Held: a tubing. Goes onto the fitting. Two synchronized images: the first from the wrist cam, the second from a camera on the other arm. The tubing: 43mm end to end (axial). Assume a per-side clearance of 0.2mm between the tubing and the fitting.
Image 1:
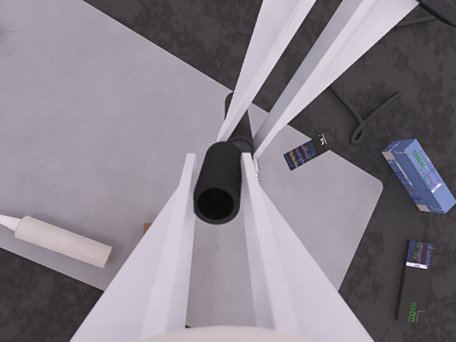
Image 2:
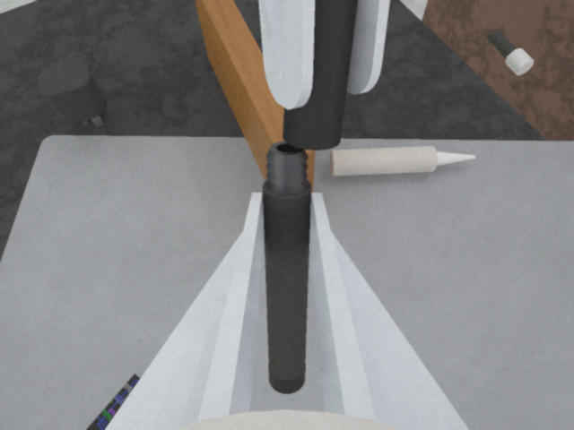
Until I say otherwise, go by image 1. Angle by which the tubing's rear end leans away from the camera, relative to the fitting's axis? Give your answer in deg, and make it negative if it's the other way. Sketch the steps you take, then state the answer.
If it were straight, the tubing would be seen about 23° from end-on
It's seen about 24° from end-on
Its rear end leans 24 - 23 = 1° further from the camera, so its leading end points nearer to the camera
Answer: 1

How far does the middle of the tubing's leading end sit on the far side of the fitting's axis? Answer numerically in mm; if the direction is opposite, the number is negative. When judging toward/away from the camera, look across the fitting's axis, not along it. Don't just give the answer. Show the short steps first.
Image 1: leading end at (224, 158), fitting at (239, 161)
Image 2: leading end at (311, 139), fitting at (287, 147)
Let g be the gap along the axis, d the offset away from image 1's camera, and s the offset to the right in image 1
s ≈ -7.6 mm
In image 1 it looks -1.8 mm out along the axis: 0.4 g + 0.91 d + 0.05 s = -1.8
In image 2 it looks 2.7 mm out along the axis: 0.91 g + 0.36 d - 0.21 s = 2.7
Solving: g = 2.2 mm, d = -2.5 mm
Answer: -2.5
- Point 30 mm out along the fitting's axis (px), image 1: (241, 190)
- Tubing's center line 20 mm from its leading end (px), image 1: (220, 177)
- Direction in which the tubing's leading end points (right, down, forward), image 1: [0.07, -0.43, 0.90]
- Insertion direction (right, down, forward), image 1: [0.00, -0.43, 0.90]
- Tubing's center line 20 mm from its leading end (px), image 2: (317, 75)
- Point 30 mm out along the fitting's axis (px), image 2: (287, 50)
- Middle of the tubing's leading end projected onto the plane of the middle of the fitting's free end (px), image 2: (311, 145)
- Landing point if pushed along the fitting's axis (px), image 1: (224, 157)
